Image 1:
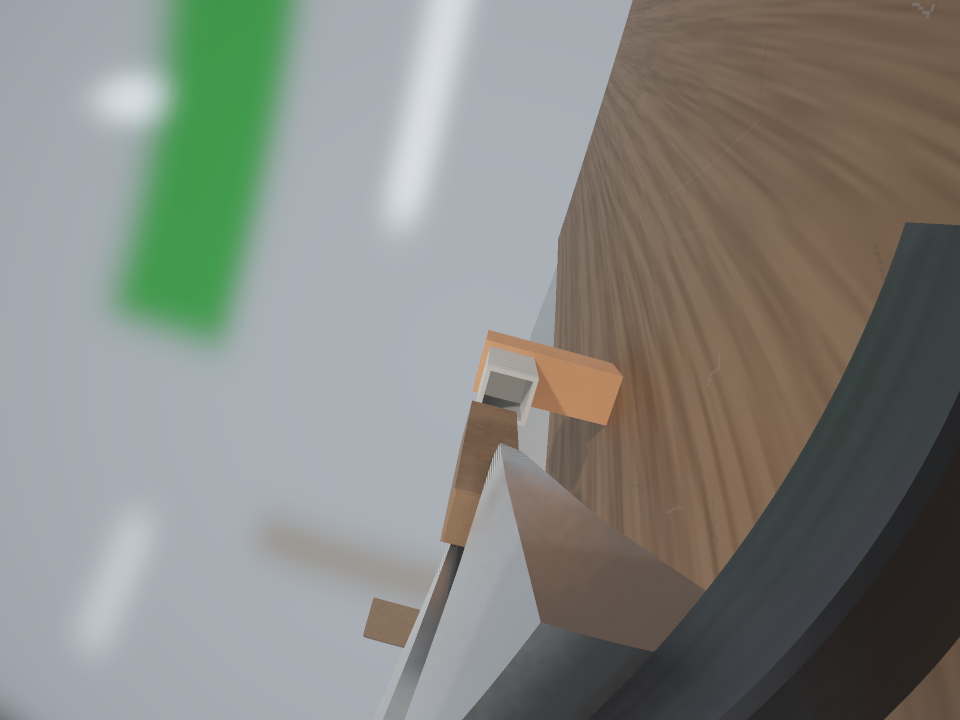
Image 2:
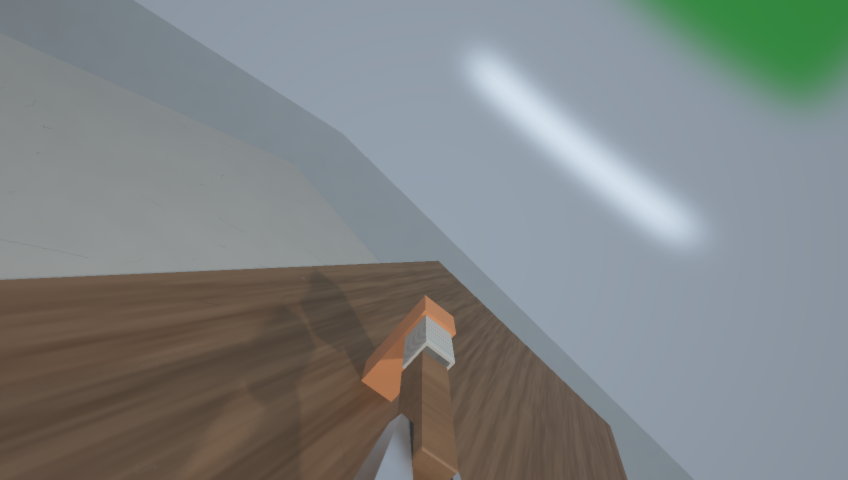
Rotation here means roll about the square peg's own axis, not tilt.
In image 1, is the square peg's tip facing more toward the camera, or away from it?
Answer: Away

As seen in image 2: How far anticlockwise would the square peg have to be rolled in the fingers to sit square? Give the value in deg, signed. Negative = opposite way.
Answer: -9
